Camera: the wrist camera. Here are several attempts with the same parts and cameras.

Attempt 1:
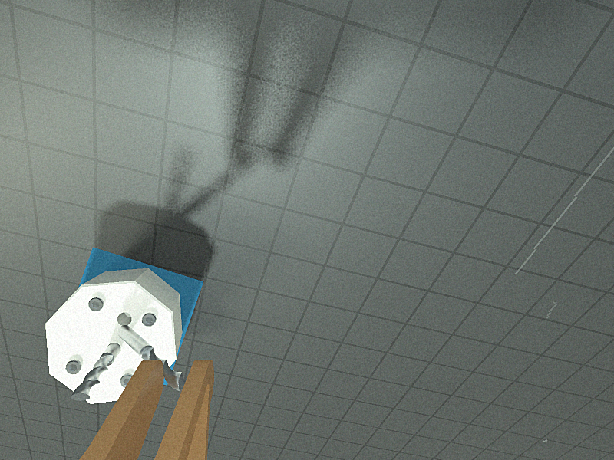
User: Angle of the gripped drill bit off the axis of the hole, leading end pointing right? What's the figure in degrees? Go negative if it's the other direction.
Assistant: -24.8

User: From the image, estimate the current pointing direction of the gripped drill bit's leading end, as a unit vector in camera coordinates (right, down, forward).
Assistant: [-0.60, -0.09, 0.80]

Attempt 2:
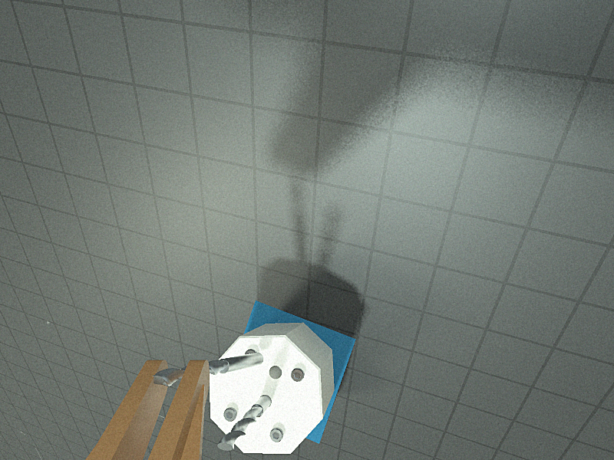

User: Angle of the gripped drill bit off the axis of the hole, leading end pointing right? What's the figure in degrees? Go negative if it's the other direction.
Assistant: +10.4

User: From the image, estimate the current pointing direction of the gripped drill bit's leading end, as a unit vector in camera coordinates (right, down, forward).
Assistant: [0.34, 0.16, 0.93]

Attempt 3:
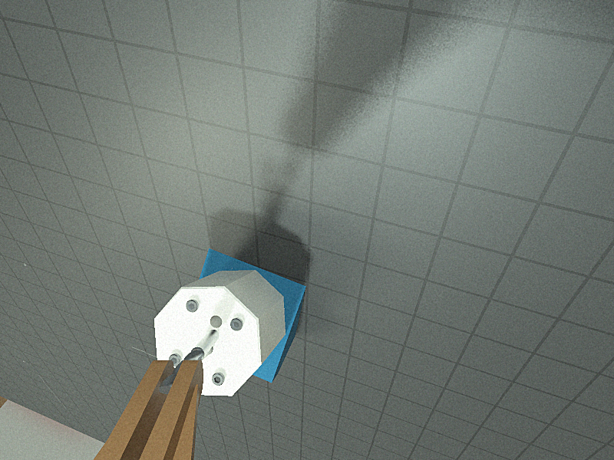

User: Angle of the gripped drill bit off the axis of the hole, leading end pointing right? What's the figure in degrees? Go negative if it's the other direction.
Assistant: -11.0

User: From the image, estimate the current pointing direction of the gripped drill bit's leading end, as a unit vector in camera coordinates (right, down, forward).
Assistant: [0.00, -0.01, 1.00]

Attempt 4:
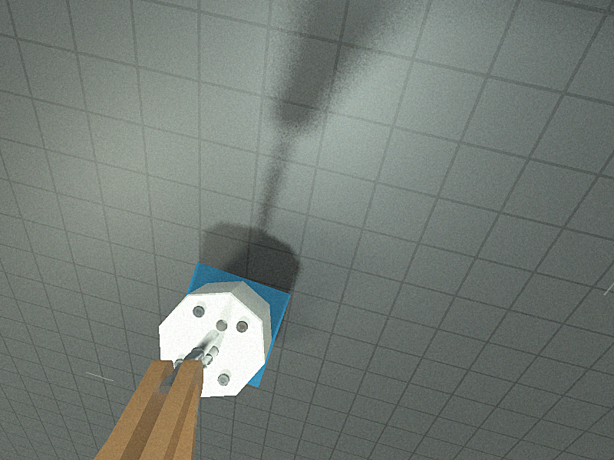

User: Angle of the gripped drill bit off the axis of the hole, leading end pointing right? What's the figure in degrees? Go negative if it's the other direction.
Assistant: 0.0

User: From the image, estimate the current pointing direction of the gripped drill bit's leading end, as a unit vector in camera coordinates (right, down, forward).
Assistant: [0.00, -0.01, 1.00]

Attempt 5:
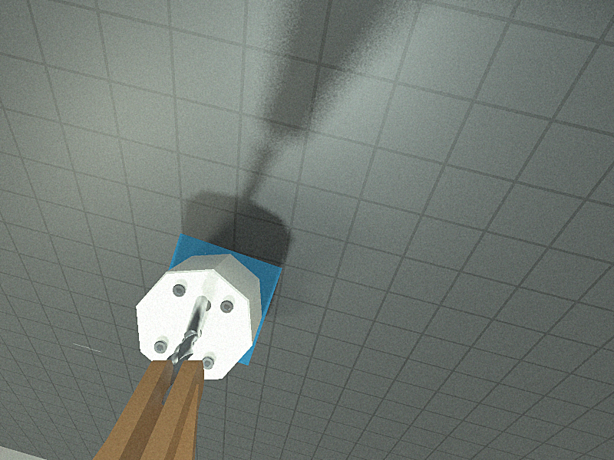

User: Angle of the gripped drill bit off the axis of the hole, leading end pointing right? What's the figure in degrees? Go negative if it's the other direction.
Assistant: -4.5

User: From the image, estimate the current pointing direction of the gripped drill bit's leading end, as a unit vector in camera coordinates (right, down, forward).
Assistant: [-0.08, -0.31, 0.95]

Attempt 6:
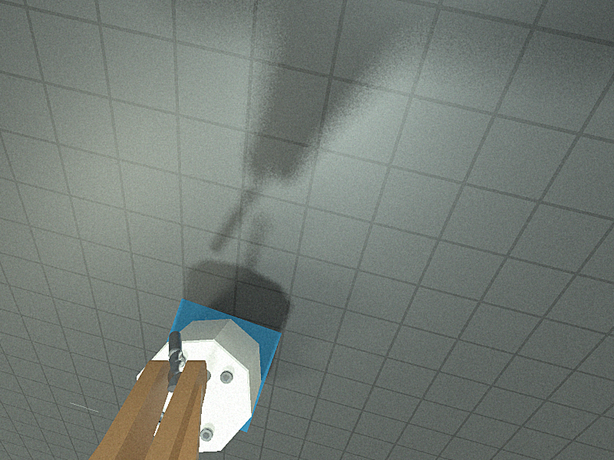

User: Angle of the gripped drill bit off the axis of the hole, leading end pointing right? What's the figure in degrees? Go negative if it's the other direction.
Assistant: -16.1

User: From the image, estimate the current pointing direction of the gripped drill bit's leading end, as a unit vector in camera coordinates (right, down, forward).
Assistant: [-0.28, -0.01, 0.96]

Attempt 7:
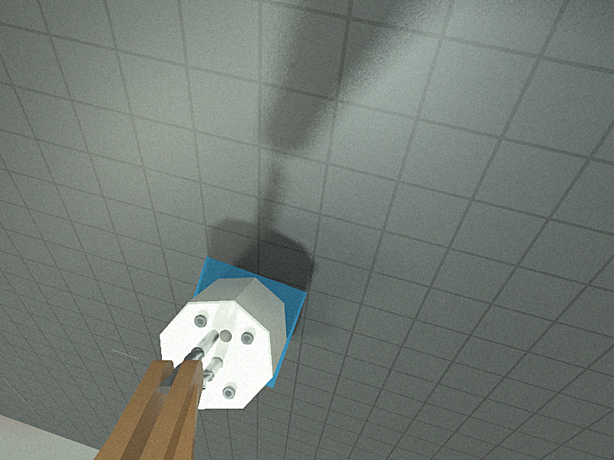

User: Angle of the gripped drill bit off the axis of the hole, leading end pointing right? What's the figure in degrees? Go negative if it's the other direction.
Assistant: -5.4

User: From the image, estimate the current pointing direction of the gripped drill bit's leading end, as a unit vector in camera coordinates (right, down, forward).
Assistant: [0.00, -0.01, 1.00]
